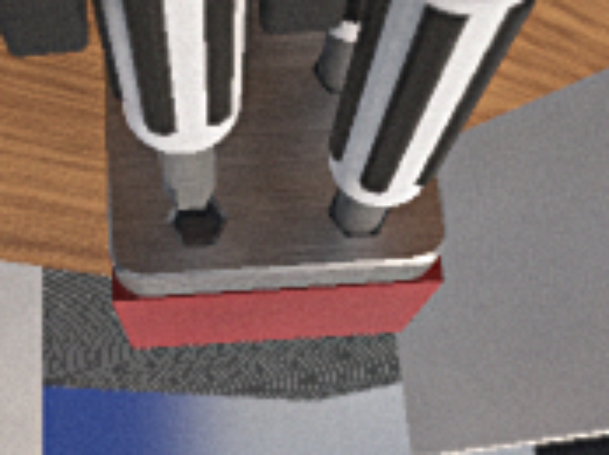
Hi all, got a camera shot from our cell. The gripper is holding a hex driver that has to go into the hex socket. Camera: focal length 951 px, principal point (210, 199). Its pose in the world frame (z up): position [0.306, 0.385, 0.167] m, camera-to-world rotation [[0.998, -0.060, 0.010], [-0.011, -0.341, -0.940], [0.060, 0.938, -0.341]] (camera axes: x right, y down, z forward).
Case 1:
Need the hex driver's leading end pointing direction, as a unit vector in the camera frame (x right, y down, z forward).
[0.01, 0.34, 0.94]

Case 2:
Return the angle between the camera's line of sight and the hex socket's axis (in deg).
18.8

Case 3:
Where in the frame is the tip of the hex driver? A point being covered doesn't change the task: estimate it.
(189, 188)

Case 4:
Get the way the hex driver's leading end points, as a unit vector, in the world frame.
[0.00, -1.00, 0.00]

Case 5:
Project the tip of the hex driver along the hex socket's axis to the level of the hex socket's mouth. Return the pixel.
(191, 210)

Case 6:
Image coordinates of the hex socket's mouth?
(197, 219)

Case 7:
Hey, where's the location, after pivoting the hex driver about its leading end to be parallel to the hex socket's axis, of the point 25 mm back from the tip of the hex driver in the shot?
(184, 129)

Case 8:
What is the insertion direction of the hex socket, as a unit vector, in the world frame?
[0.00, -1.00, 0.00]

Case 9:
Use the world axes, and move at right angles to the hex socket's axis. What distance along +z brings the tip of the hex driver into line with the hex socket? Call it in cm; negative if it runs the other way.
0.19

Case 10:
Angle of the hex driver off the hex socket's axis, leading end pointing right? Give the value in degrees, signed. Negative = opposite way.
0.0

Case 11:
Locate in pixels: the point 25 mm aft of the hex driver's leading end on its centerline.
(184, 129)

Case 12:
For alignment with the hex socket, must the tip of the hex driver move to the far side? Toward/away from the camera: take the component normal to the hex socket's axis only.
No

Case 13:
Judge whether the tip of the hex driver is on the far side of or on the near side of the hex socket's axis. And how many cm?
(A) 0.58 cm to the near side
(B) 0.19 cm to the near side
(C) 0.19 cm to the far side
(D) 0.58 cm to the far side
C

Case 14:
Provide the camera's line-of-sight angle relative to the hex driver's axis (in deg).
20.7
